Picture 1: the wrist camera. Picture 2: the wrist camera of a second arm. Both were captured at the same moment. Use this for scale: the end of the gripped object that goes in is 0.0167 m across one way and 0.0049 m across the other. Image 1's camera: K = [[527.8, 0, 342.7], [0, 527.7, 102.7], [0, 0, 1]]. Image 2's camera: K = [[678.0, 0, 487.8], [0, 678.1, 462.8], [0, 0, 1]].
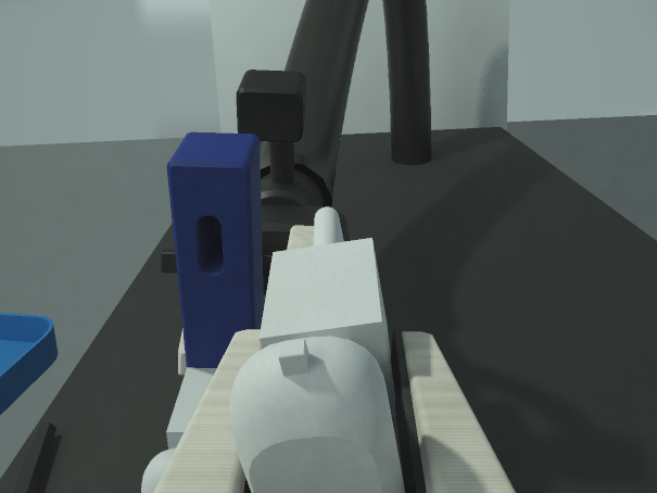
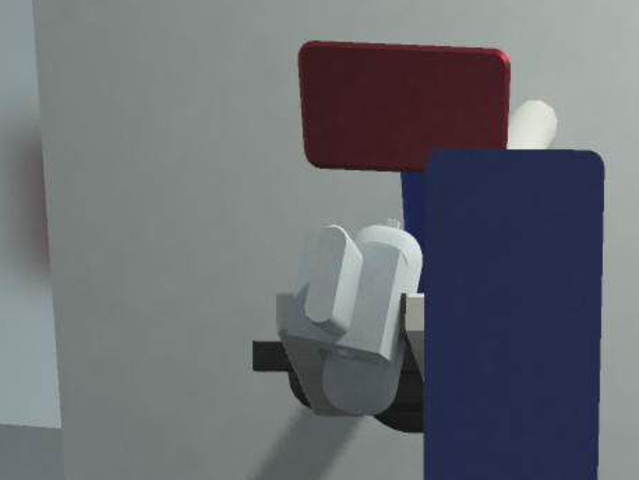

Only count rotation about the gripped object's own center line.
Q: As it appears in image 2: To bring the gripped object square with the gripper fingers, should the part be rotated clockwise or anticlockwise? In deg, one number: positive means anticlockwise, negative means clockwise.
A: 11
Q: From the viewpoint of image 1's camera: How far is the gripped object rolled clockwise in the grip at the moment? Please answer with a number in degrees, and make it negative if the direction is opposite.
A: -11
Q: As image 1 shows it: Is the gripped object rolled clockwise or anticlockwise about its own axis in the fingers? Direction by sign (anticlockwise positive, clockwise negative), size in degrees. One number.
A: 11
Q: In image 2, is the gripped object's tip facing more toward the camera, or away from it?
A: Toward
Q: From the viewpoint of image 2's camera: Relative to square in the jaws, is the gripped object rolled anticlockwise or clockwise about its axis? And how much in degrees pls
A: Clockwise, 11 degrees
